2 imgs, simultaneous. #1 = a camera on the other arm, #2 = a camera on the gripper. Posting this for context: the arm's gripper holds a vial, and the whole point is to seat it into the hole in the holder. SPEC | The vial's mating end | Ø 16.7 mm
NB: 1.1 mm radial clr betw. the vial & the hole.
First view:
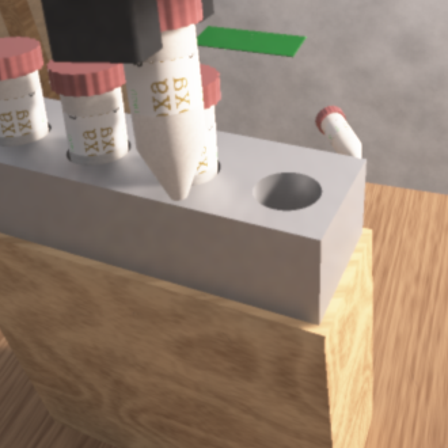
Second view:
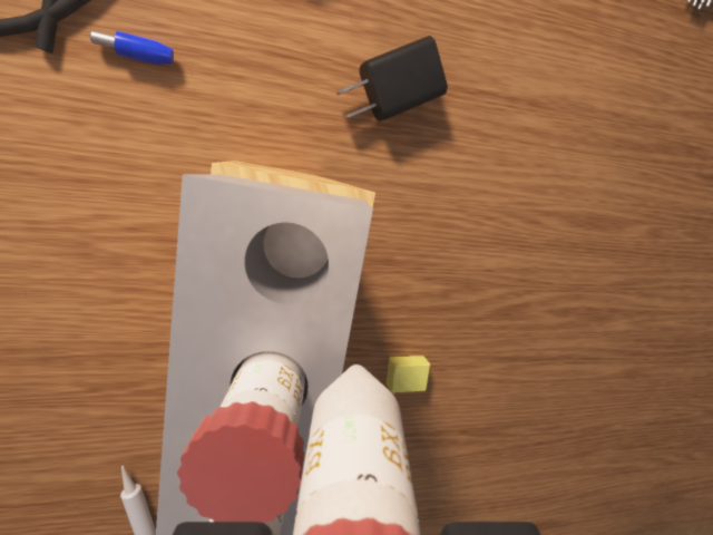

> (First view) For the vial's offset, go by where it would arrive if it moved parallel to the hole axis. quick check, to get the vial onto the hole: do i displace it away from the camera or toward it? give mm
away from the camera, 7 mm

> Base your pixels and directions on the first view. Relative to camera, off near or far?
Near

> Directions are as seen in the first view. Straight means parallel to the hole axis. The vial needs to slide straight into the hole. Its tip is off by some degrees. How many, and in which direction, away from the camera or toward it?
4 degrees, toward the camera.

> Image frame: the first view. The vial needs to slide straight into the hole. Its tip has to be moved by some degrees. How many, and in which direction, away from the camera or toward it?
4 degrees, away from the camera.

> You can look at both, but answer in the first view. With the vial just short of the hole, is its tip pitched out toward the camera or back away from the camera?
Out toward the camera

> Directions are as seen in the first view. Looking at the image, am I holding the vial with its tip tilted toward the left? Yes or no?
No

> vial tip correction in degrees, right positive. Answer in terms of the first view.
-2

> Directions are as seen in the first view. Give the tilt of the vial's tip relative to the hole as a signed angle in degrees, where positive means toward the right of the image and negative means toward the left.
+2°

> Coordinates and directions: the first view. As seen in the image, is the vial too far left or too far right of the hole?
Too far left
